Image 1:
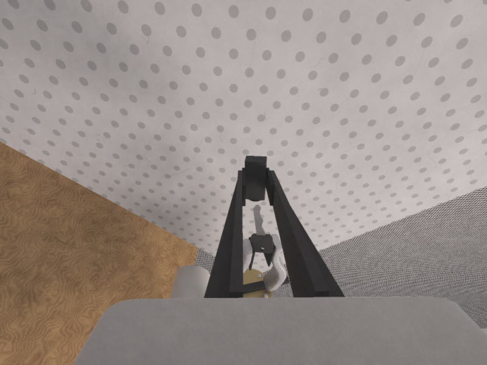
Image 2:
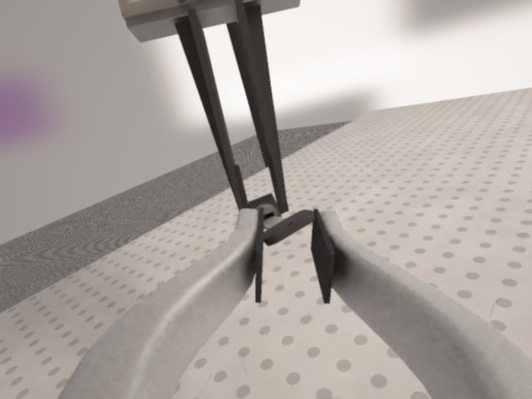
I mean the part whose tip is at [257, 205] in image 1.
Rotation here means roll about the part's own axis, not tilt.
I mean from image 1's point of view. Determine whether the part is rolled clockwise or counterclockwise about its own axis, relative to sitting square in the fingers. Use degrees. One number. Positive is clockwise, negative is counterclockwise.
31
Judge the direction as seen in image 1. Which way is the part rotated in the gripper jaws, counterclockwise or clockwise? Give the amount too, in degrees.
31 degrees clockwise
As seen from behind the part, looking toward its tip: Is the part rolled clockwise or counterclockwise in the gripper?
counterclockwise
